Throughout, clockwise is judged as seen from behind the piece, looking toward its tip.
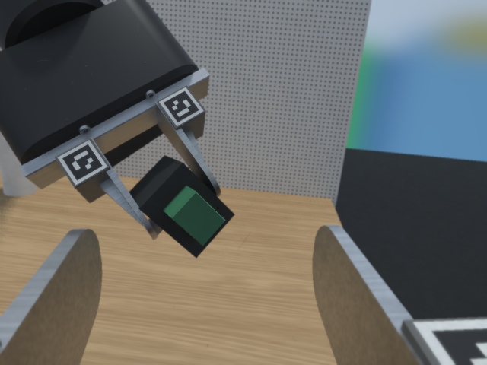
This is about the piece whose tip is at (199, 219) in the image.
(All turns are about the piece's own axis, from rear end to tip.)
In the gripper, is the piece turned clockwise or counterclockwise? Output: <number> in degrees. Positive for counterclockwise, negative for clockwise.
-15
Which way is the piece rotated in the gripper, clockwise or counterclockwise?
Clockwise
